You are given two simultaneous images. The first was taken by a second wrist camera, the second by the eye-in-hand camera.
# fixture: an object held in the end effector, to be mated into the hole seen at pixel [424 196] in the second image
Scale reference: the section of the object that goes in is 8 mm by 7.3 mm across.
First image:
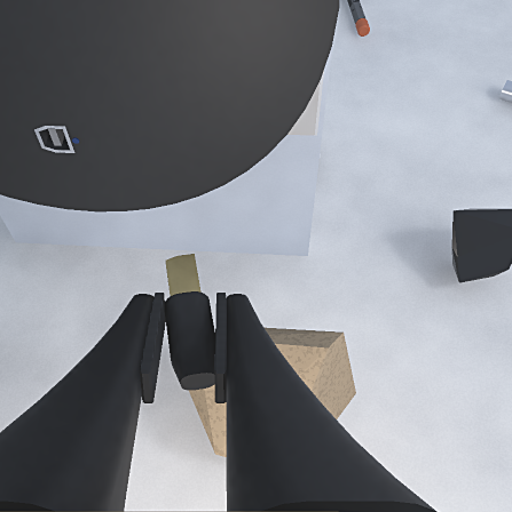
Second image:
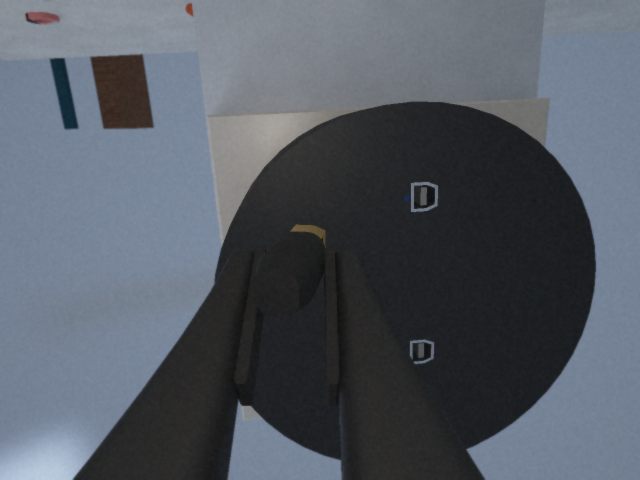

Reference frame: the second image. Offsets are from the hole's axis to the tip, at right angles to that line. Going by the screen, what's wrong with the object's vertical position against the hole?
It's low
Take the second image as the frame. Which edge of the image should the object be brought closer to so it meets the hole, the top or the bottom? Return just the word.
top
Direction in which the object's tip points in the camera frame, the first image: [-0.16, -0.84, 0.52]
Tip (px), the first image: [180, 264]
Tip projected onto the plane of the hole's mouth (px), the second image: [301, 207]
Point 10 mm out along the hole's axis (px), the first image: [45, 164]
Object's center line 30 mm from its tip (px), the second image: [280, 288]
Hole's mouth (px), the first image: [54, 139]
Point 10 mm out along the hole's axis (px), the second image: [434, 201]
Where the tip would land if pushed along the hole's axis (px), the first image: [200, 141]
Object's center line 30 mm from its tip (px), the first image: [196, 371]
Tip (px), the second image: [311, 240]
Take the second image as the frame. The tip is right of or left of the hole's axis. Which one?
Left
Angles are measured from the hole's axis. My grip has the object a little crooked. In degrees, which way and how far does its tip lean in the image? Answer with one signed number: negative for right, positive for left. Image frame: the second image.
-15°
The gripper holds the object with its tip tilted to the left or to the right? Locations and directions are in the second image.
The tip is tilted to the right.
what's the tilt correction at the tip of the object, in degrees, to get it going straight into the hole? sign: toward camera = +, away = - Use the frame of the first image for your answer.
+6°
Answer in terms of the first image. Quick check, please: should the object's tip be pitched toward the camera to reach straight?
Yes
